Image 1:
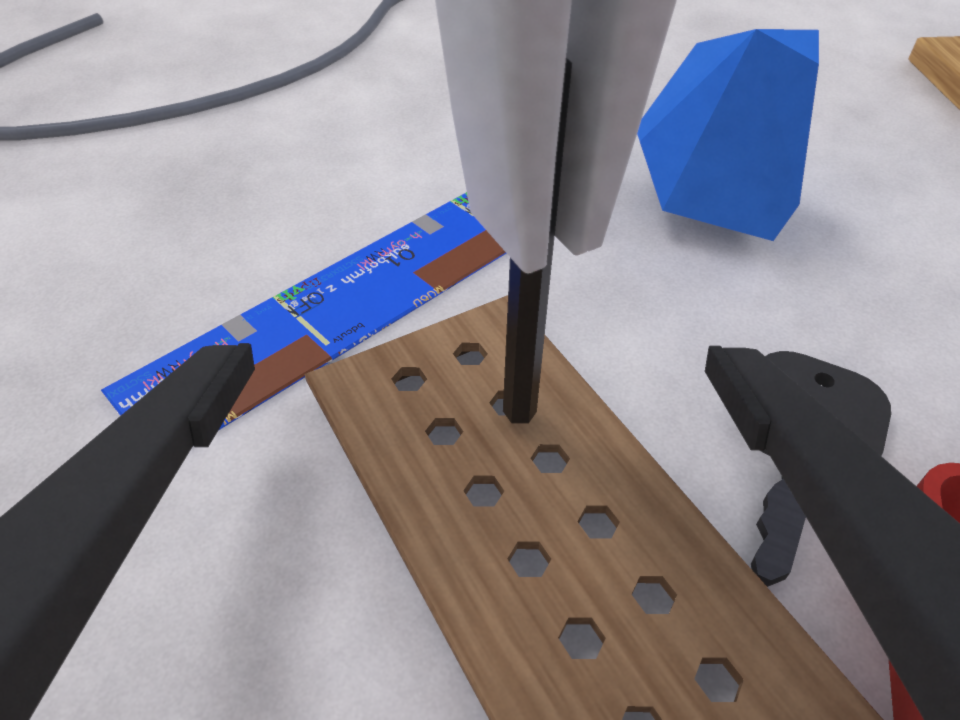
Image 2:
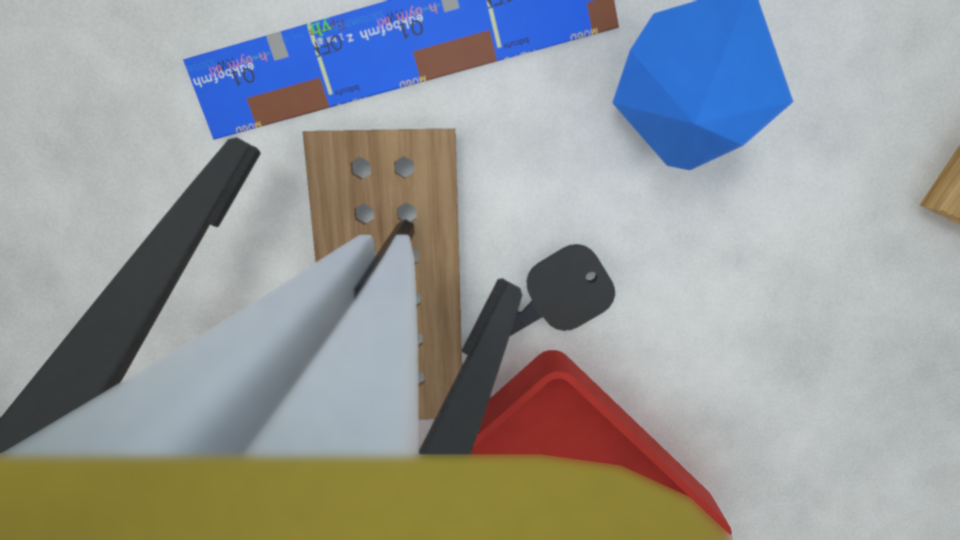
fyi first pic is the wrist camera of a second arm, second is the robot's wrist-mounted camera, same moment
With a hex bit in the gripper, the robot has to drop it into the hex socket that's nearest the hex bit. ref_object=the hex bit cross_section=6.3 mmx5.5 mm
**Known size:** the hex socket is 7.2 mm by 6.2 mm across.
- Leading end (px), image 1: (519, 412)
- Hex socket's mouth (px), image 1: (507, 402)
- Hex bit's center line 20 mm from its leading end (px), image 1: (525, 338)
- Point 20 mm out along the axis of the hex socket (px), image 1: (511, 329)
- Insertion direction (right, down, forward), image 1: [-0.01, 0.67, 0.74]
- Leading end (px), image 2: (405, 228)
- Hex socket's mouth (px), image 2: (406, 213)
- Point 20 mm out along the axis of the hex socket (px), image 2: (398, 226)
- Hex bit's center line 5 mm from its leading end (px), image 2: (404, 231)
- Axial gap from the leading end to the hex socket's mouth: 2.0 mm
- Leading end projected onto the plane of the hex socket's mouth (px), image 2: (406, 227)
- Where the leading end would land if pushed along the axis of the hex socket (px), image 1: (519, 419)
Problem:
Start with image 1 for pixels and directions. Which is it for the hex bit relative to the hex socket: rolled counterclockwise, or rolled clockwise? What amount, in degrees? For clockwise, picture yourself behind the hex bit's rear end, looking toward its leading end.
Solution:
1 deg clockwise
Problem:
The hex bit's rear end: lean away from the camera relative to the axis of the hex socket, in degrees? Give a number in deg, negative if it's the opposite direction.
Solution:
0
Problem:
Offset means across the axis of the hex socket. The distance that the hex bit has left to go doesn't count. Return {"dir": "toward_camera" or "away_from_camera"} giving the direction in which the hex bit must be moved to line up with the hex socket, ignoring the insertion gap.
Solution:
{"dir": "away_from_camera"}
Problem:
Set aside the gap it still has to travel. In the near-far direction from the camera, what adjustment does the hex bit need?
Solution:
Move it farther from the camera.
